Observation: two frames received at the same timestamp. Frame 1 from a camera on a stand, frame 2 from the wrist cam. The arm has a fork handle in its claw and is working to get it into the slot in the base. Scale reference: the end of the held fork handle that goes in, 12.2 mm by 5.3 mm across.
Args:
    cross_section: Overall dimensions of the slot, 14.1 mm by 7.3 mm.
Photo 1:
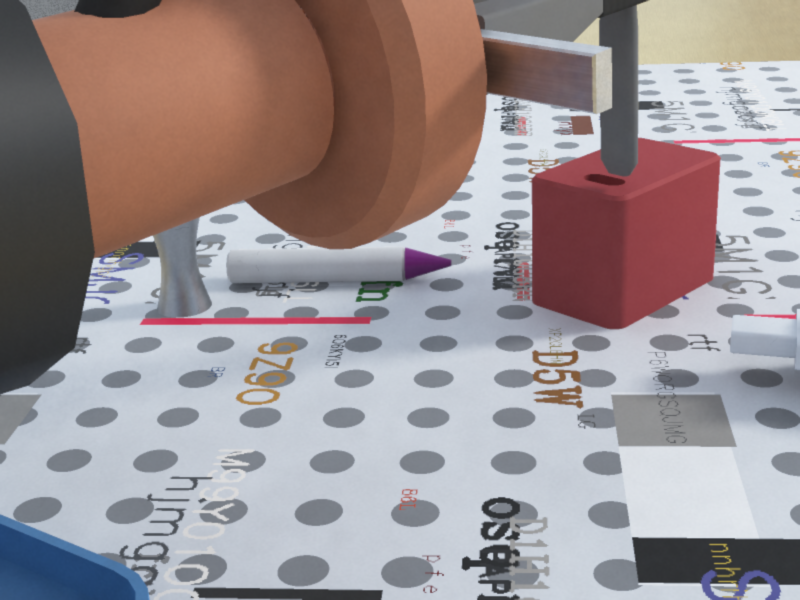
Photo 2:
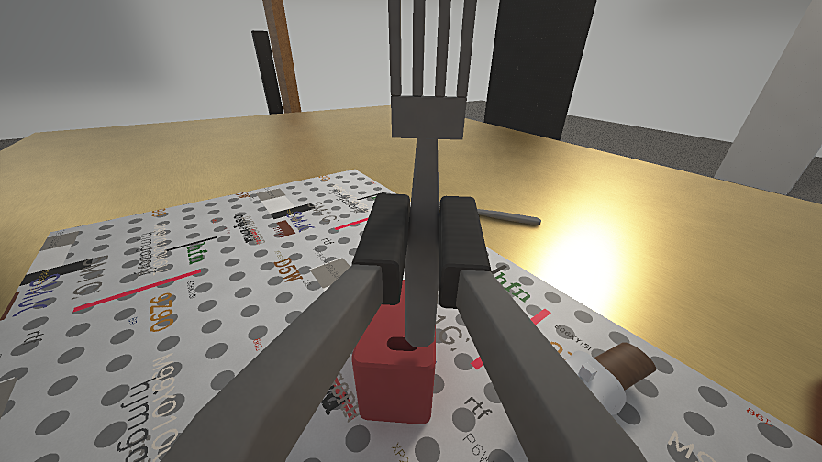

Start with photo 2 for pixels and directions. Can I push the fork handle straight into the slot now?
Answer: Not yet. Swing the fork handle's rear end 3° to the far side, pivoting on its bottom. Shift the fork handle 7.4 mm left and 3.3 mm to the far side. Then push it straight in.

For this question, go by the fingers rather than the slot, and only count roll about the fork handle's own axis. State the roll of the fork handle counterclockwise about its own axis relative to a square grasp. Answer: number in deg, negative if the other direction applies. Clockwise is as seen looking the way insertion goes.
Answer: 0

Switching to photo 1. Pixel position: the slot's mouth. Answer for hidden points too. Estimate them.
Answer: (604, 179)

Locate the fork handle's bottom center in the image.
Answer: (619, 173)

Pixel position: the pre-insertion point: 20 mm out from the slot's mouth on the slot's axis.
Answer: (605, 115)

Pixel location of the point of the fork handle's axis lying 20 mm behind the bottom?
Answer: (618, 107)

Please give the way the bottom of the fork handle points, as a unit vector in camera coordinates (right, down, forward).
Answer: [0.08, 0.90, 0.44]

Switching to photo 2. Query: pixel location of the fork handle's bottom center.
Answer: (419, 343)

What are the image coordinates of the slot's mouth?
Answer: (402, 343)

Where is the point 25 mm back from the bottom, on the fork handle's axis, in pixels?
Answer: (421, 302)

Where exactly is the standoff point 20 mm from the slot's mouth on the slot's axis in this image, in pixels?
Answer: (402, 311)

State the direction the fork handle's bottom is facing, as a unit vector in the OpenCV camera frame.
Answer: [-0.01, 0.83, 0.55]

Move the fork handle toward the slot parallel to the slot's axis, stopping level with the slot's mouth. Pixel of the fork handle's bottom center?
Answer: (419, 350)

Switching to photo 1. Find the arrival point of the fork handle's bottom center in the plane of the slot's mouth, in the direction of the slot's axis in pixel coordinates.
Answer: (619, 186)
